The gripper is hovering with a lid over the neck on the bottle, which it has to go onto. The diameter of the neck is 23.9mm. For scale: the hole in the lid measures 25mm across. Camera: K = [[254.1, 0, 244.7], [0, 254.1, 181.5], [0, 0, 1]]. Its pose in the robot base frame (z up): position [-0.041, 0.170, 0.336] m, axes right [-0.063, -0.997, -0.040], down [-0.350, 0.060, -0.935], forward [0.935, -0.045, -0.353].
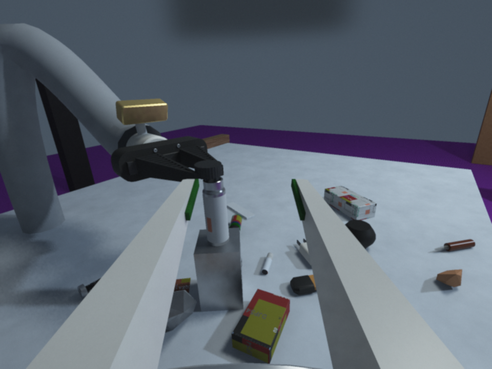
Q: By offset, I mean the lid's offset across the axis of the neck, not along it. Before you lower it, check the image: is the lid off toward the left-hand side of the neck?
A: Yes

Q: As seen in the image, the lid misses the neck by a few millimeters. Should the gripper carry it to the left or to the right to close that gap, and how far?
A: To the right, 4.2 mm

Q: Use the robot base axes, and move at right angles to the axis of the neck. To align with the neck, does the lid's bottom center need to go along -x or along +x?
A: +x

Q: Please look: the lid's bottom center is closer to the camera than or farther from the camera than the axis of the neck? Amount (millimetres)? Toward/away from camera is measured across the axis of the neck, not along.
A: Hard to tell from this view: somewhere between 17.0 mm closer and 2.0 mm closer. A closer look or another angle would help.

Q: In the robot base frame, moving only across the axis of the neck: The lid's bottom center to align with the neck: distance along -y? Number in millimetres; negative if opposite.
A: +3.2

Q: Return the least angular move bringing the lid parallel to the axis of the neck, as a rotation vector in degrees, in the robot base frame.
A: [-1, 1, 0]

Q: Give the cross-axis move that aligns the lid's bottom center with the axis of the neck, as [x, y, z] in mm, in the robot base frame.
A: [10.6, -3.2, 0.0]

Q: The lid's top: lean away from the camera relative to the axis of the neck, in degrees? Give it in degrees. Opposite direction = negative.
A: -1

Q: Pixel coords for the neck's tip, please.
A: (212, 179)

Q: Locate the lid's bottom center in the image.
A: (208, 174)

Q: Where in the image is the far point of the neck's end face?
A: (212, 176)

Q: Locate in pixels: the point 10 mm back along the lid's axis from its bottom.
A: (208, 166)

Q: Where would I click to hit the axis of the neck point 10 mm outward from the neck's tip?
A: (212, 171)

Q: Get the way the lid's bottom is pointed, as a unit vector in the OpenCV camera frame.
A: [0.03, 0.93, 0.37]

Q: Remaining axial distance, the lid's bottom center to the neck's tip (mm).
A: 9.4 mm

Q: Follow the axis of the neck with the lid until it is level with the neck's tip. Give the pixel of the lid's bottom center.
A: (209, 182)
